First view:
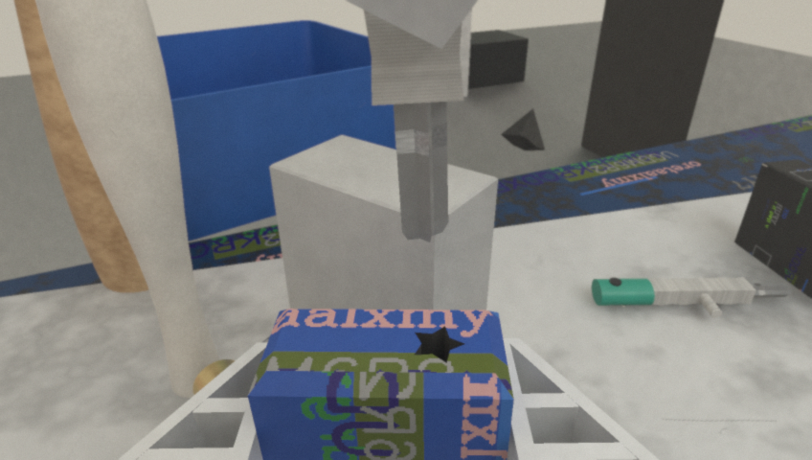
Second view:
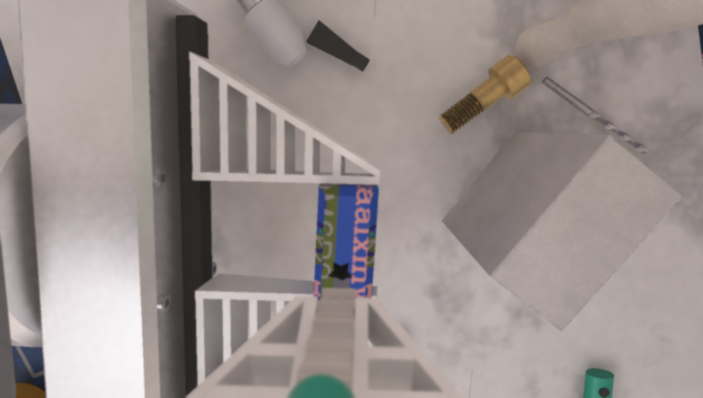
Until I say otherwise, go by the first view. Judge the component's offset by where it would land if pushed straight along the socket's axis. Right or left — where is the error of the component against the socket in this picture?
Left
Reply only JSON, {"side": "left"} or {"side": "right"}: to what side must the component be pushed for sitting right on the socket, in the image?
{"side": "right"}
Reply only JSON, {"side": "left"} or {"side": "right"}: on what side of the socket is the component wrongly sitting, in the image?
{"side": "left"}
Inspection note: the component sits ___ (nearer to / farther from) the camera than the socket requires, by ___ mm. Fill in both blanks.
Farther from, 1 mm
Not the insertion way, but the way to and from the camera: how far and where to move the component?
1 mm closer to the camera
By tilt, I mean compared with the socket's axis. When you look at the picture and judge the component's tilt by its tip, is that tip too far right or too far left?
The tip is too far right.
